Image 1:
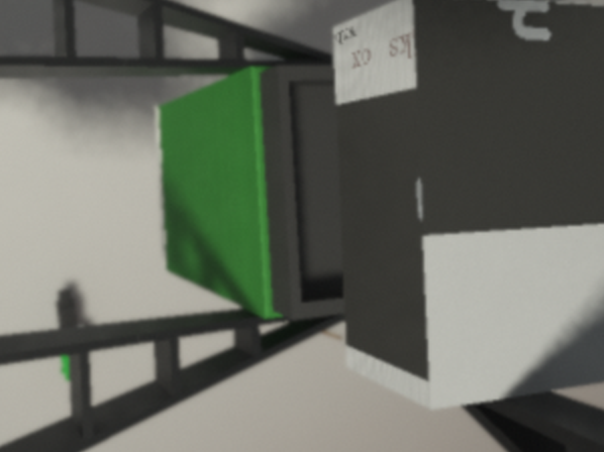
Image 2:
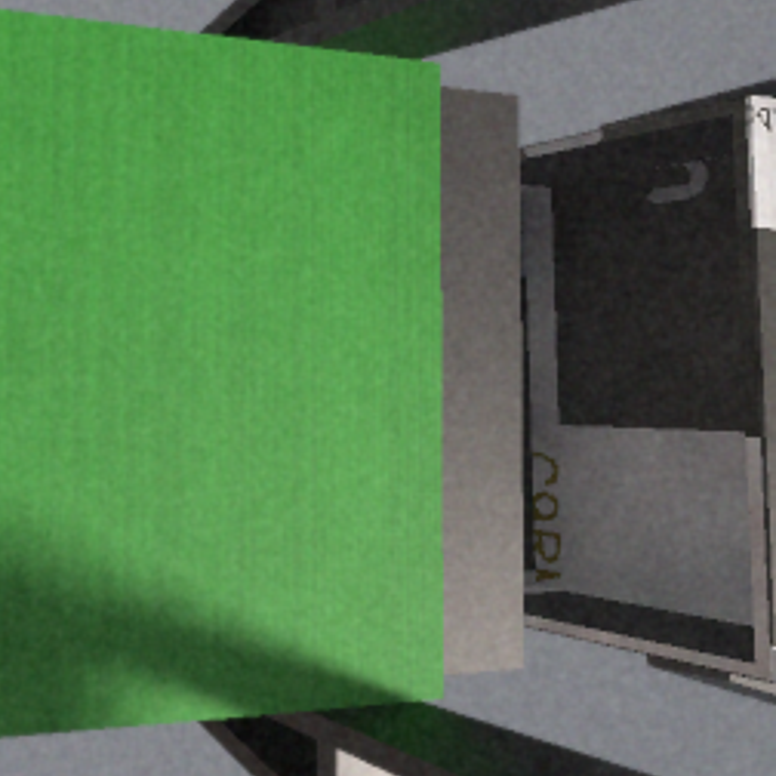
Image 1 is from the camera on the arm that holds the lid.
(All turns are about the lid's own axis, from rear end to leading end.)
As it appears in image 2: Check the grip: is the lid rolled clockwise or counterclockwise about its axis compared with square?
Clockwise
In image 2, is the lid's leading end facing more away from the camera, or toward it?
Toward
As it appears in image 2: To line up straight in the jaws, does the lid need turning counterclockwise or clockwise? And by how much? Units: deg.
3° counterclockwise
